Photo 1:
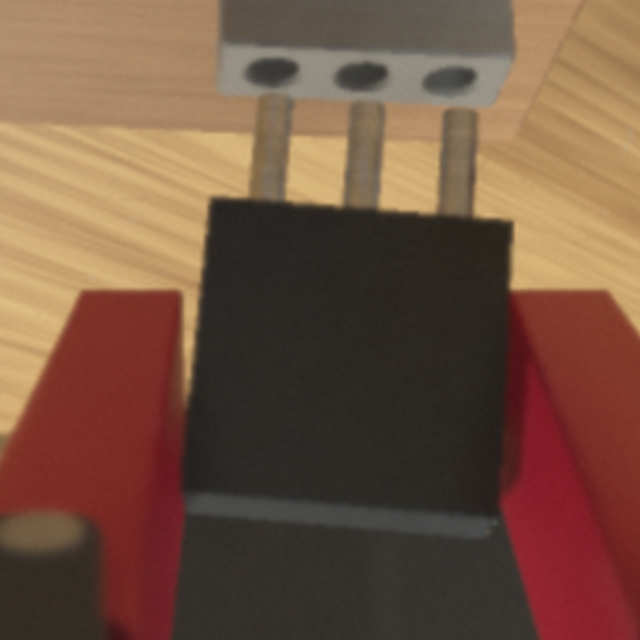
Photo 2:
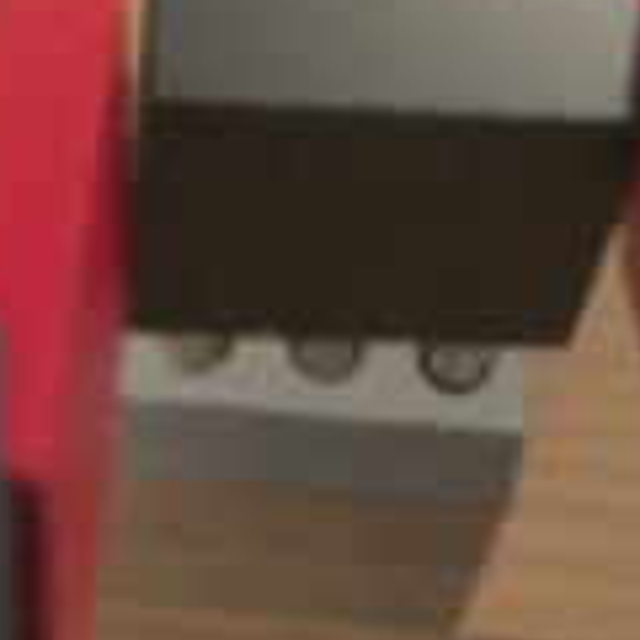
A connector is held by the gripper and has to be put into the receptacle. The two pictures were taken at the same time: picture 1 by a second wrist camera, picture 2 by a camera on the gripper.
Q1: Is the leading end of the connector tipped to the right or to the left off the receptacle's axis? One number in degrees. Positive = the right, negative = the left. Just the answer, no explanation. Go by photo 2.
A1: -4.8
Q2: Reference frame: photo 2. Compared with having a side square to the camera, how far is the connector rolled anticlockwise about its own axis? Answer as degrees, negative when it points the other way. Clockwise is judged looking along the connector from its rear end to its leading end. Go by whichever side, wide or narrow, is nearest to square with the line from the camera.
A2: +13.0
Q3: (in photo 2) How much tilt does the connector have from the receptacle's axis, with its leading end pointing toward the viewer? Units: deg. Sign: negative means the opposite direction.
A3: +3.9
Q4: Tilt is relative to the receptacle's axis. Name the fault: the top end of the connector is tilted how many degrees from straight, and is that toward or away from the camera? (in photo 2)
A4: 3.9 degrees away from the camera
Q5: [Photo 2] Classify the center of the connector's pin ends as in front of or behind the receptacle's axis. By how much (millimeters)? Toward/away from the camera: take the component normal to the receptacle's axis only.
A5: in front, 3 mm
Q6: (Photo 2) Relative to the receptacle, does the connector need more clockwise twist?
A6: Yes.
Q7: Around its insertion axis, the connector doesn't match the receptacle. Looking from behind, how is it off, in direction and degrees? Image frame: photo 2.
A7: Counter-clockwise by 5.7°
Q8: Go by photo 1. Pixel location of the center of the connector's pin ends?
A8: (368, 107)
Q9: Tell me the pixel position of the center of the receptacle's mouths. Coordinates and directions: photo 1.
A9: (363, 77)
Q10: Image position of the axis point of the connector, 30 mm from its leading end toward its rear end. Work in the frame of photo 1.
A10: (342, 446)
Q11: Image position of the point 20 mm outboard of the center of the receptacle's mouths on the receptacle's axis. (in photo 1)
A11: (368, 286)
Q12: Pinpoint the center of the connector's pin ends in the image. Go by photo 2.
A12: (324, 358)
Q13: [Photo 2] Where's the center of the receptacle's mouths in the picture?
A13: (325, 346)
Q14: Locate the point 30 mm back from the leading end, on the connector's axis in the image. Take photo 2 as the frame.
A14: (386, 96)
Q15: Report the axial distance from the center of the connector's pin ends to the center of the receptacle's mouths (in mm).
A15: 4 mm
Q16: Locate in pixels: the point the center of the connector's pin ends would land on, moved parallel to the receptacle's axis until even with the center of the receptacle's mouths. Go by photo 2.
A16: (322, 386)
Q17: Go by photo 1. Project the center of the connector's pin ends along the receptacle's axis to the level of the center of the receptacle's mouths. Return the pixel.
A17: (367, 62)
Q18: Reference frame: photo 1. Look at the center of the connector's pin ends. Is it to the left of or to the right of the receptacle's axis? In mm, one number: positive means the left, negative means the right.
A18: 0
